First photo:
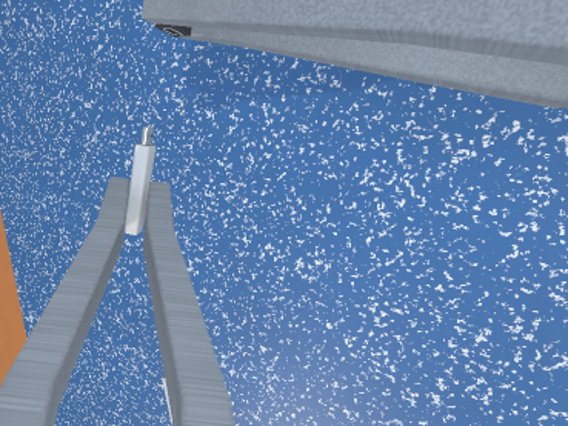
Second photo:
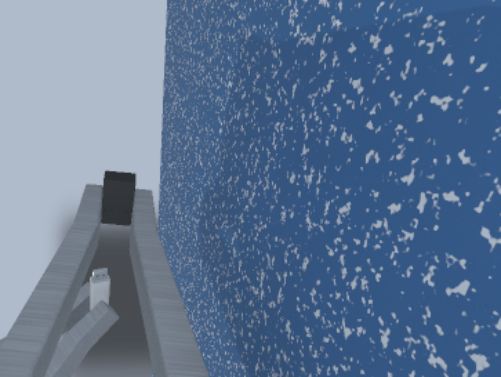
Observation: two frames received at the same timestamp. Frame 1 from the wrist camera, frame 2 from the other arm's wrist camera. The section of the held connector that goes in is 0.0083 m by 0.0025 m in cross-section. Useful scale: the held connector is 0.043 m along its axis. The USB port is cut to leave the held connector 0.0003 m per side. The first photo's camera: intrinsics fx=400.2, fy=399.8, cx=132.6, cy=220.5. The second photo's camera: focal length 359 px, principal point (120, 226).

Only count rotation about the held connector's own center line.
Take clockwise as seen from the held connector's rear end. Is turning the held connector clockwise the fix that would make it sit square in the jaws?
yes
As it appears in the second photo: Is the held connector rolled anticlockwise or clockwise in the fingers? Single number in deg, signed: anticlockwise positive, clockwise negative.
-17
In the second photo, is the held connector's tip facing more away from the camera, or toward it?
toward
